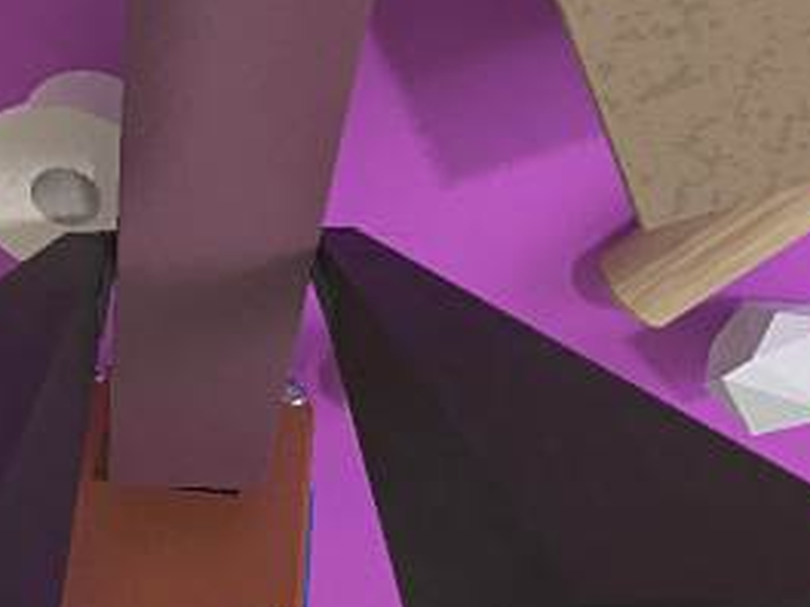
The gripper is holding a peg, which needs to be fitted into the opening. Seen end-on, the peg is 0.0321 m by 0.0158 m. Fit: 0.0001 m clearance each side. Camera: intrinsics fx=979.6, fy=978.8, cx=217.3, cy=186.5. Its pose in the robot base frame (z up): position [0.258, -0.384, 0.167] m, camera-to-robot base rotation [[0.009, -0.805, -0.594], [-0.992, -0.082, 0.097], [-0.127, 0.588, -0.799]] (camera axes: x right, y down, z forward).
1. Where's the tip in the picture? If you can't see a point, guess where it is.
[185, 454]
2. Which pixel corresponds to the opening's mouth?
[170, 457]
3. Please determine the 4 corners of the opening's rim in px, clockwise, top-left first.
[107, 422], [246, 437], [238, 495], [91, 479]
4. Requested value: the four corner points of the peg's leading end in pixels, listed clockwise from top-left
[111, 420], [259, 425], [263, 489], [107, 485]
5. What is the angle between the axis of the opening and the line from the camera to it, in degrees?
38°
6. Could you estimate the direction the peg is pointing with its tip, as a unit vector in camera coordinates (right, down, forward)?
[-0.09, 0.75, 0.65]
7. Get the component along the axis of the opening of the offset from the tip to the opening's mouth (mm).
11.4 mm
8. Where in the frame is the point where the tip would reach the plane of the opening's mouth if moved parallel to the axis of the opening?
[186, 488]
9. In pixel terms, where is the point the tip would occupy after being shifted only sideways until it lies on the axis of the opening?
[169, 423]
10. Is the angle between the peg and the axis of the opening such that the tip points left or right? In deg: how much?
left, 5°
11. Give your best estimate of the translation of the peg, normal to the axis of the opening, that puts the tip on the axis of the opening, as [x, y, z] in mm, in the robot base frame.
[0.0, 4.8, -7.5]
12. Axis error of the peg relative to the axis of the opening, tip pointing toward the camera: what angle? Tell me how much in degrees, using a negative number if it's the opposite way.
-5
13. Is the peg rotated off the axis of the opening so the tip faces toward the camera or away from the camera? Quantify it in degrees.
away, 5°
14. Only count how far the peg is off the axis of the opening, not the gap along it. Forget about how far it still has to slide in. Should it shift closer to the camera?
No
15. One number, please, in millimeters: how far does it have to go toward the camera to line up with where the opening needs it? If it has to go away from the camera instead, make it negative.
-8.3 mm
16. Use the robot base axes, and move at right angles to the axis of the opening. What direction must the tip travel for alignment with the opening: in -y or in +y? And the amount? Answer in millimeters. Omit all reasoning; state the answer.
+y, 4.8 mm
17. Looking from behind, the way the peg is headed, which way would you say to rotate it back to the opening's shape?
Clockwise.
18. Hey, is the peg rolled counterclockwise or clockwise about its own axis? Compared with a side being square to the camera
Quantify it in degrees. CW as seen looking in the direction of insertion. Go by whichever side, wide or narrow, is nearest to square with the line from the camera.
counterclockwise, 7°
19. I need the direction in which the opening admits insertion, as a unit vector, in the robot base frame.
[-1.00, 0.00, 0.00]
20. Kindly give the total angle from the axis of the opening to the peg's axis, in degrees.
7°
